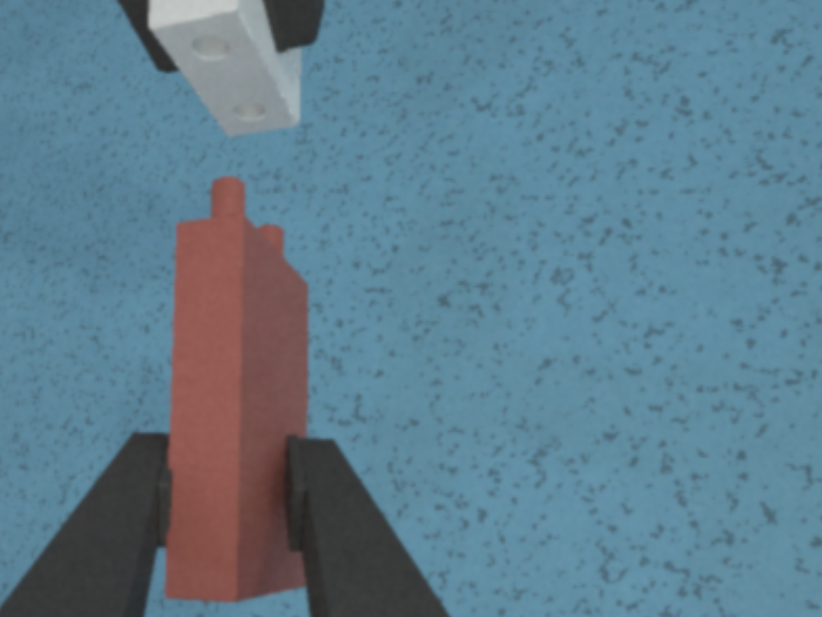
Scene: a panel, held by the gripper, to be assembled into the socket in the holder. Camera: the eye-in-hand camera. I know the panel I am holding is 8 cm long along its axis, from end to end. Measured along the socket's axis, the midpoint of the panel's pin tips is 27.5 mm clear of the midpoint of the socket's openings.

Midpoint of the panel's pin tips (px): (250, 207)
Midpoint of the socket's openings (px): (231, 82)
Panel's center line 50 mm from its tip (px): (246, 440)
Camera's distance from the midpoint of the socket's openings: 17.6 cm
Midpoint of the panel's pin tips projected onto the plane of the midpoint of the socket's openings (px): (254, 86)
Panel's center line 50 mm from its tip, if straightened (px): (242, 441)

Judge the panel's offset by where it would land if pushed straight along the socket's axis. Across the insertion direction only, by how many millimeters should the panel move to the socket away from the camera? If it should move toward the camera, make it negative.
-1 mm

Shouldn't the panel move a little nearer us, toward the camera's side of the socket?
Yes

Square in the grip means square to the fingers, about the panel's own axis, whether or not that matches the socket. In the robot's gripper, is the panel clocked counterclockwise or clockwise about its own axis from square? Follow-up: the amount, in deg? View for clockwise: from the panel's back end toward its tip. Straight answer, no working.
Counterclockwise, 22.7 deg

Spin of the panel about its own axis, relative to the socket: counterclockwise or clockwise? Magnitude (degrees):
Counterclockwise, 1.8 deg

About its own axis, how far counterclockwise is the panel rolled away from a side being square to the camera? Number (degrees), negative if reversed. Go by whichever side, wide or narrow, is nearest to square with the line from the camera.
21.6
